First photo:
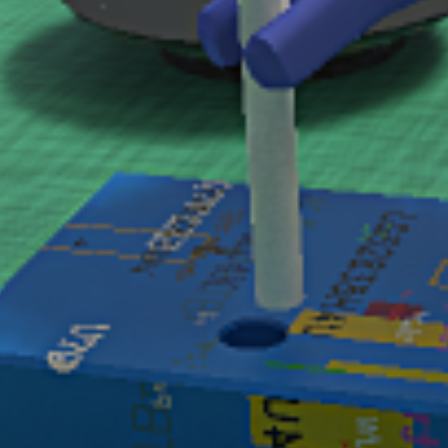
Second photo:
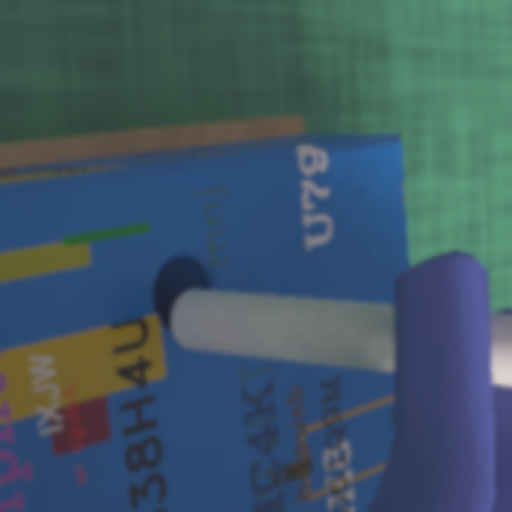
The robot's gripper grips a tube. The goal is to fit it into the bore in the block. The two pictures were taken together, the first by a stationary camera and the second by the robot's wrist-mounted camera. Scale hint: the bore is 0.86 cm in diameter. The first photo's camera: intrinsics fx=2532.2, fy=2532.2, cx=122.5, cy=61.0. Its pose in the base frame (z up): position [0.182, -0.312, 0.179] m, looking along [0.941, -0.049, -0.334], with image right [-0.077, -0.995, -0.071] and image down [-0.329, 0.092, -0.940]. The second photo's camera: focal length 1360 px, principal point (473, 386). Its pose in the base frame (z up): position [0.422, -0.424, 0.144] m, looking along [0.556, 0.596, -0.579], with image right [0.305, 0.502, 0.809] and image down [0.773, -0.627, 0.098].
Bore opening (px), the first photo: (253, 333)
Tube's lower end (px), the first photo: (280, 299)
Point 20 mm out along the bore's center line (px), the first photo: (245, 196)
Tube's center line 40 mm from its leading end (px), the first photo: (264, 17)
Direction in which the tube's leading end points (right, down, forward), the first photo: [0.07, 0.94, 0.34]
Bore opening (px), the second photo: (186, 294)
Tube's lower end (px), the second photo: (194, 319)
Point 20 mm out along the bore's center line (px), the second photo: (319, 305)
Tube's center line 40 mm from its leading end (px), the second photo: (496, 348)
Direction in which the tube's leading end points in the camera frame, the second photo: [-0.81, -0.09, 0.58]
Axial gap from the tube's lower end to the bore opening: 4.5 mm
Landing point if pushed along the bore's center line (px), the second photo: (165, 316)
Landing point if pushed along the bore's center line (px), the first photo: (281, 329)
